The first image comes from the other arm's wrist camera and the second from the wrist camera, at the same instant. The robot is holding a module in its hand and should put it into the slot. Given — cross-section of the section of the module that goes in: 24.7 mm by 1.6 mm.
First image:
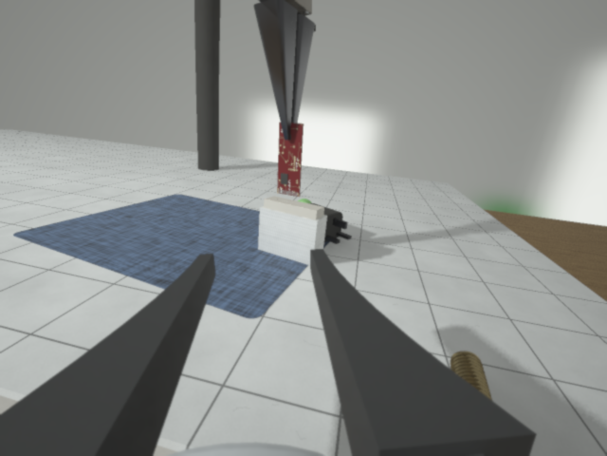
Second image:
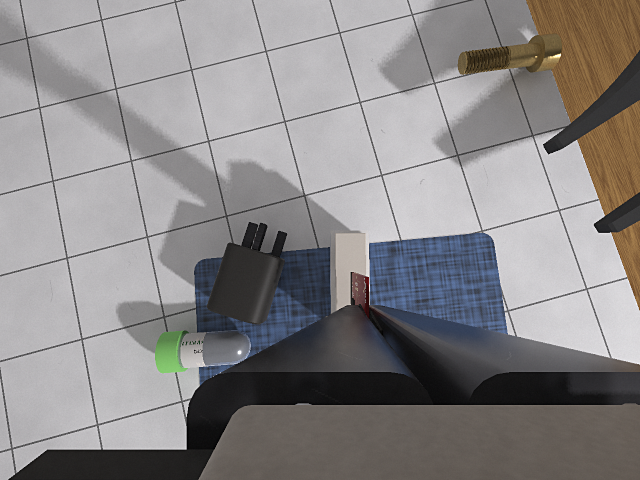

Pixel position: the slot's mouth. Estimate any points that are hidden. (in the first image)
[287, 201]

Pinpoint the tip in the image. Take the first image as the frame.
[288, 194]

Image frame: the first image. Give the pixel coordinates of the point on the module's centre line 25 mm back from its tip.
[289, 168]

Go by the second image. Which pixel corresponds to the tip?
[353, 295]

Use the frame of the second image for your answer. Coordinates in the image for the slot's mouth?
[352, 294]

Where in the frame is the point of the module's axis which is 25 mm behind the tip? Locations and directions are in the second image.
[357, 299]

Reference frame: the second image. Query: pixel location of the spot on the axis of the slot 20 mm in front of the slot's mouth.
[355, 296]

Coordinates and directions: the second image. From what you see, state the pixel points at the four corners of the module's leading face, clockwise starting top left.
[351, 272], [354, 272], [354, 317], [352, 317]

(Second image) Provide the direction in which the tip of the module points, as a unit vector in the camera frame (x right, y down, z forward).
[0.00, 0.08, 1.00]

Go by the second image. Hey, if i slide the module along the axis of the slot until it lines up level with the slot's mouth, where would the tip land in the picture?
[352, 294]

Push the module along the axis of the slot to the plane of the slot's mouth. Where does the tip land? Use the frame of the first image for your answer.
[287, 201]

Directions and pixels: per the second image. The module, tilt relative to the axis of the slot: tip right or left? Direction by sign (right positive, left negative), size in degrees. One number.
0

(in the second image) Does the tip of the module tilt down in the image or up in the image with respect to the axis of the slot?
Up

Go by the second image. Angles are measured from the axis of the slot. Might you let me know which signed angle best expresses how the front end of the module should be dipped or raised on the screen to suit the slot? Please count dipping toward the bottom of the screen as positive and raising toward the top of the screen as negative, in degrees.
+2°

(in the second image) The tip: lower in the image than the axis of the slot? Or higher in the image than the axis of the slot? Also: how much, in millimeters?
0 mm
